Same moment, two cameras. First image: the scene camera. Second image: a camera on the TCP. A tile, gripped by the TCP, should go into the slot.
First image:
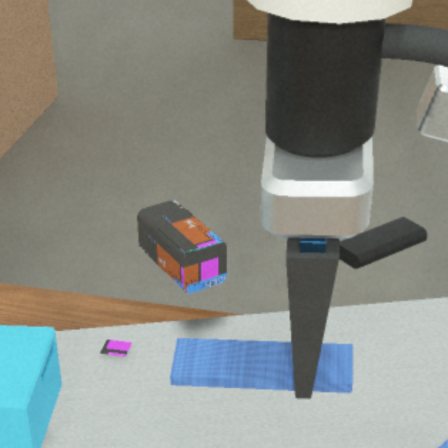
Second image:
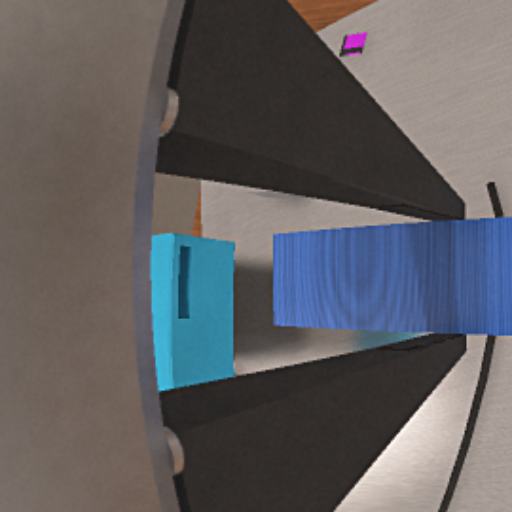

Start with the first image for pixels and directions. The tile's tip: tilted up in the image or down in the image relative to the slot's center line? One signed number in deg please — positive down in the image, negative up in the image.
0

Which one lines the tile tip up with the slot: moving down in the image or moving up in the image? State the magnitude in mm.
3.6 mm down

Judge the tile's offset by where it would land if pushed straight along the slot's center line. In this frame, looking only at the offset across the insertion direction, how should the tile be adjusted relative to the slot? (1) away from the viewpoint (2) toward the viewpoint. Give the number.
1

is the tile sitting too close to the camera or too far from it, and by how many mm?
too close to the camera, 2.4 mm
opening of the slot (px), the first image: (48, 362)
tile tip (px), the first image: (173, 361)
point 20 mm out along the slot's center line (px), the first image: (82, 363)
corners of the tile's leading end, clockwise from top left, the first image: (177, 337), (177, 346), (170, 385), (169, 376)
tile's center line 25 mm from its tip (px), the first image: (218, 362)
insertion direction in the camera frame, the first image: [-0.98, -0.06, 0.18]
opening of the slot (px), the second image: (184, 282)
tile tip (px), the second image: (278, 279)
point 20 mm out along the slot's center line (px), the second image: (207, 281)
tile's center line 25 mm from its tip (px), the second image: (327, 278)
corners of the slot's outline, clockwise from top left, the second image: (180, 245), (191, 246), (189, 318), (177, 318)
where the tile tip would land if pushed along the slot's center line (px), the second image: (177, 281)
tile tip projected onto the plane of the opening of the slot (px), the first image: (48, 356)
